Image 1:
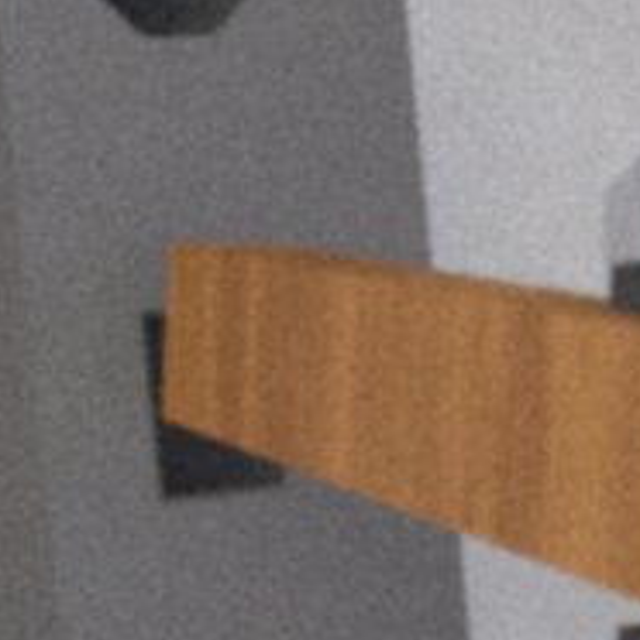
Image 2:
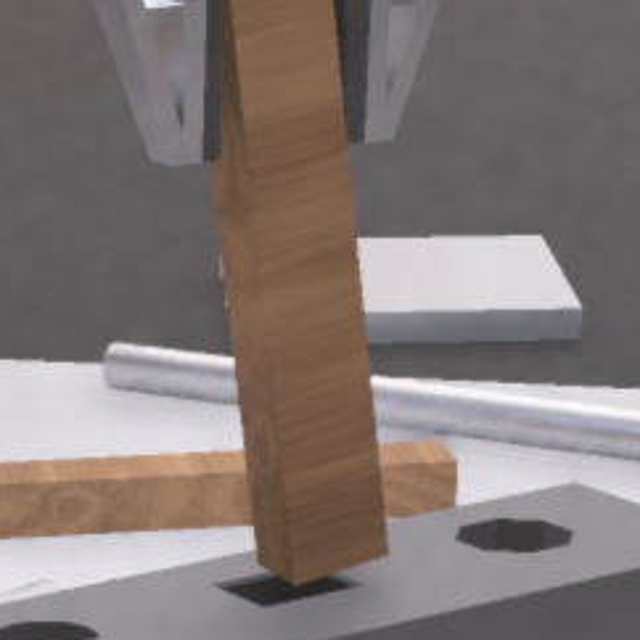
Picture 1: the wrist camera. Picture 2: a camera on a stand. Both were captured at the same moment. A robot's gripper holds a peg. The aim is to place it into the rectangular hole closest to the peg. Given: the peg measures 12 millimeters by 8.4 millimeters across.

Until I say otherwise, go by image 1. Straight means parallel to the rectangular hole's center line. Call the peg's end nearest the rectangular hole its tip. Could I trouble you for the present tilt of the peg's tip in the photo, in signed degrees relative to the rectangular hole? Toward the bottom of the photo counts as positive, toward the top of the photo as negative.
-7.8°
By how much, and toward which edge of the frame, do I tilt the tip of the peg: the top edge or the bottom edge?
7.8° toward the bottom edge
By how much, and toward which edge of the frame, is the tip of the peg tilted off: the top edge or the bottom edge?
7.8° toward the top edge
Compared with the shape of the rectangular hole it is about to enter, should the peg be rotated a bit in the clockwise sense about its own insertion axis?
No
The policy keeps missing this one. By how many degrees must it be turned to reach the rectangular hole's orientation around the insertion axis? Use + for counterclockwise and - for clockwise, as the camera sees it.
5.5°
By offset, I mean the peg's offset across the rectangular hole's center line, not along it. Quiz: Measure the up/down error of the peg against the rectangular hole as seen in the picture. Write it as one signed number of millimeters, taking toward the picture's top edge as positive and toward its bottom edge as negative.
+5 mm
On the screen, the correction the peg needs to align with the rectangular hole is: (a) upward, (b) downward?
(b) downward
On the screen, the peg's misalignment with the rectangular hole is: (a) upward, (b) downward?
(a) upward
